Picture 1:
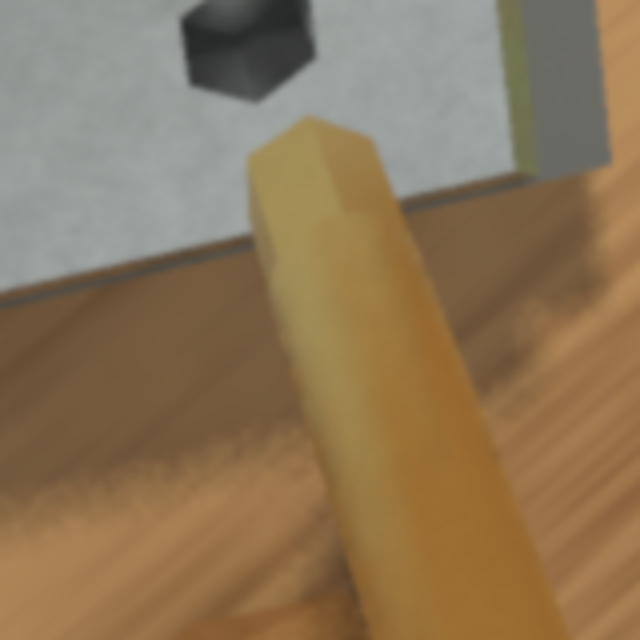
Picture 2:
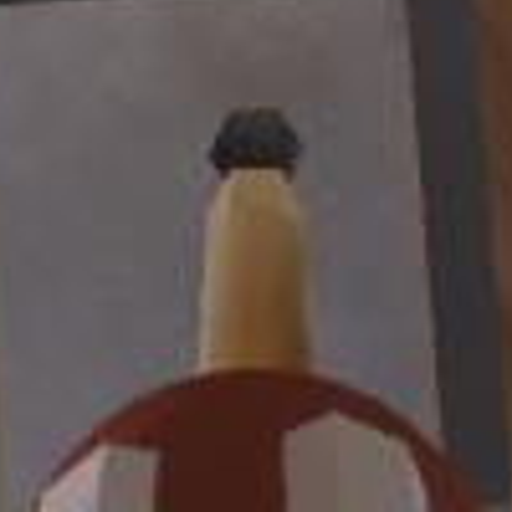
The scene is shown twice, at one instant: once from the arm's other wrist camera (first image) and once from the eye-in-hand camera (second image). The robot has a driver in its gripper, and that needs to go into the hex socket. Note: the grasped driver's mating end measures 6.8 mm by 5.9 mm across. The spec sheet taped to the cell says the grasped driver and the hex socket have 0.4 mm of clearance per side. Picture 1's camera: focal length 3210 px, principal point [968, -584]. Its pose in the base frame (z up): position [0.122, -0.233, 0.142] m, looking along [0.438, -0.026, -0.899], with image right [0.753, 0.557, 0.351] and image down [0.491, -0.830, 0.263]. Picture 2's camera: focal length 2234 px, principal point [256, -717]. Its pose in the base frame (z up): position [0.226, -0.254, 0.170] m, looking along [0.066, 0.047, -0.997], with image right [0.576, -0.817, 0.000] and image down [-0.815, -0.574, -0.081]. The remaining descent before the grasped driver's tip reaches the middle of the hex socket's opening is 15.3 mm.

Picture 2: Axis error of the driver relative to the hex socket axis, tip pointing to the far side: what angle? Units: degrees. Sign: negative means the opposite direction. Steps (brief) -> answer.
Tip at [255, 209]
30 mm back along its center line: [255, 378]
If it were straight, that would be at [255, 378]
The difference has a component of 0.0 px to the far side
At about 17.59 px/mm, that's 0.0 / 17.59 = 0.0 mm
Its rear end leans asin(0.0 / 30) = 0° that way
So: 0
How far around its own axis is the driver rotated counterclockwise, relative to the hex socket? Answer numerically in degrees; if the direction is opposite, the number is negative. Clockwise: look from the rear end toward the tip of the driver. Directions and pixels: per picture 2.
-5
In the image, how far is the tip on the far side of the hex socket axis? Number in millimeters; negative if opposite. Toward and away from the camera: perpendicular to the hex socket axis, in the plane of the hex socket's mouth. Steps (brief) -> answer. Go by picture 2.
Picture 2: tip at [255, 209], hex socket at [257, 152]
Picture 1: tip at [309, 175], hex socket at [249, 38]
Let g be the gap along the axis, d the offset away from picture 2's camera, and s the offset to the right in picture 2
s ≈ -0.1 mm
In picture 2 it looks 3.8 mm out along the axis: 0.29 g + 0.96 d = 3.8
In picture 1 it looks 7.1 mm out along the axis: 0.46 g - 0.22 d + 0.86 s = 7.1
Solving: g = 15.3 mm, d = -0.7 mm
So: -0.7
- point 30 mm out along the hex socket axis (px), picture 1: [352, 340]
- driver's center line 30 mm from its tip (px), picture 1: [436, 539]
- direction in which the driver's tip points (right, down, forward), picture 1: [-0.35, -0.26, 0.90]
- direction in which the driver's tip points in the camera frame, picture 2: [0.00, 0.08, 1.00]
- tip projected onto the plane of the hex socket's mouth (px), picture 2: [255, 144]
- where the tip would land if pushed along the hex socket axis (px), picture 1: [260, 35]
